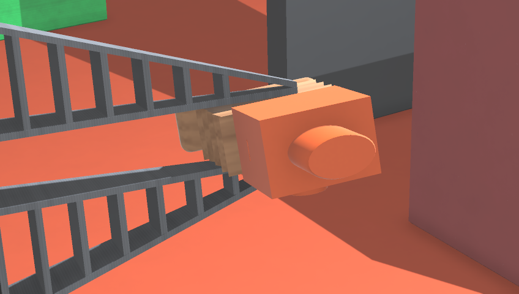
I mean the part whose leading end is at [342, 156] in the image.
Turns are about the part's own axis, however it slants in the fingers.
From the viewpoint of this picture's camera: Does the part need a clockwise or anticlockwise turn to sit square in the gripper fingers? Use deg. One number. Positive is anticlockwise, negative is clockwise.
-4.0

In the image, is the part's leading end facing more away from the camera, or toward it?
toward

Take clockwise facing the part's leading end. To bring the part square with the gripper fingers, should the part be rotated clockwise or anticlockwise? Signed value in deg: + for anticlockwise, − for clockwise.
-4.0

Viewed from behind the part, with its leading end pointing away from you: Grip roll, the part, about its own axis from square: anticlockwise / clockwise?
clockwise

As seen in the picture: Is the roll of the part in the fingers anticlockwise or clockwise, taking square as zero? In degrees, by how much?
4.0° anticlockwise
